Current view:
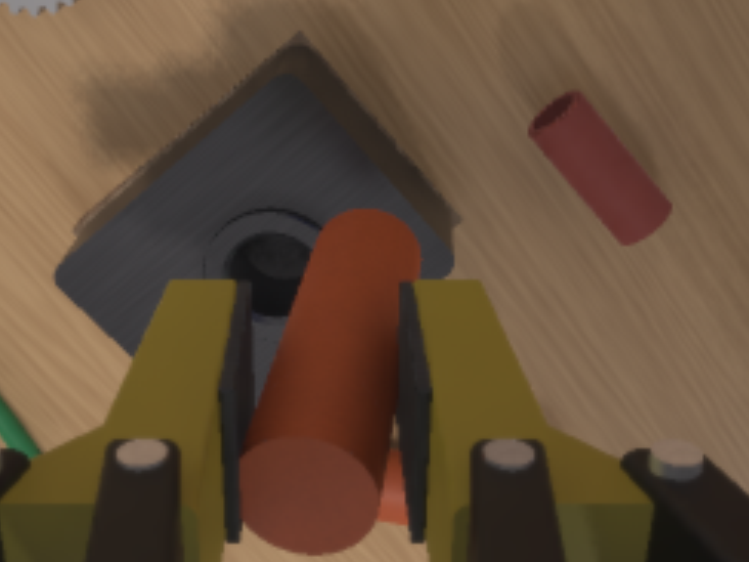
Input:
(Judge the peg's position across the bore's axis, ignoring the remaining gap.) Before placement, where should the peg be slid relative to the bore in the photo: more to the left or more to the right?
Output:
It should be slid more to the left.
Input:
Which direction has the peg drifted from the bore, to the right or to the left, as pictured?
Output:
It has drifted to the right.
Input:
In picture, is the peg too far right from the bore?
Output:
Yes
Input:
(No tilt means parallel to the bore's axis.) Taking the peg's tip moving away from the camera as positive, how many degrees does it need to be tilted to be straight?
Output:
4°
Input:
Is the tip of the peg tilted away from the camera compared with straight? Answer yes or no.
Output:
no
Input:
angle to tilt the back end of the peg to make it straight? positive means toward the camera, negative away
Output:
+4°
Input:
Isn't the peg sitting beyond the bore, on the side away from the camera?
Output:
No
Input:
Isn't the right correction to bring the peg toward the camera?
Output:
No
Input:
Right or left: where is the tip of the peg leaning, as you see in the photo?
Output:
right
